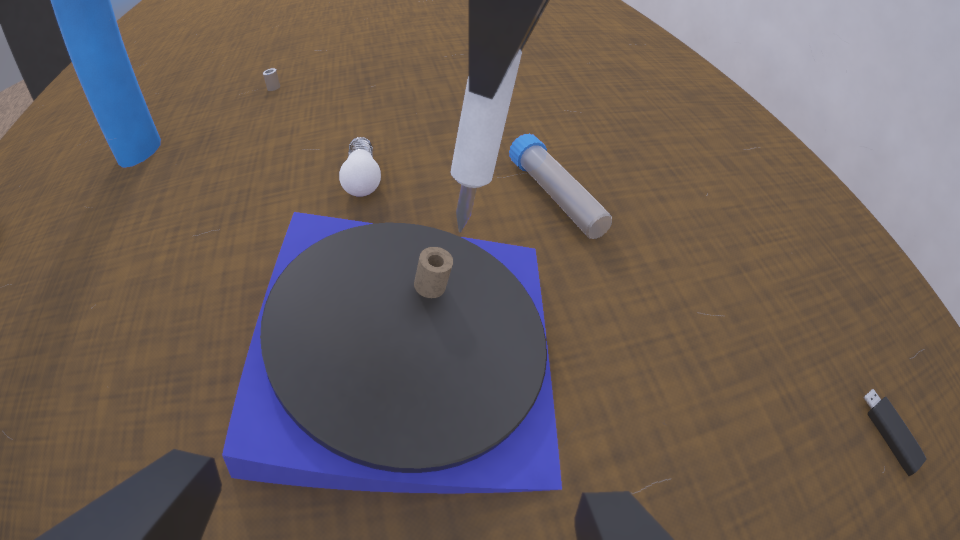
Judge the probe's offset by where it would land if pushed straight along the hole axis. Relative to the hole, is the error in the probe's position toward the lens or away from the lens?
Toward the lens
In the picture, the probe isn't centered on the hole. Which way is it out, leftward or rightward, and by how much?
Rightward, 5 mm
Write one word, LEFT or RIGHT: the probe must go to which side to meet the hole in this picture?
LEFT
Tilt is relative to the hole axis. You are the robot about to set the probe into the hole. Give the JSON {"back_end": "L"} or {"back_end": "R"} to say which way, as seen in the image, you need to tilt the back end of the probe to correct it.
{"back_end": "R"}
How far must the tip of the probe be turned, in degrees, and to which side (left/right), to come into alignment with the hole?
4 degrees, left
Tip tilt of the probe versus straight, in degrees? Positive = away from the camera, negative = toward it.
-7°
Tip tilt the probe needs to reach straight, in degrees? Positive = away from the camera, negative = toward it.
+7°
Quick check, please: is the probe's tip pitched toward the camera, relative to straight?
Yes
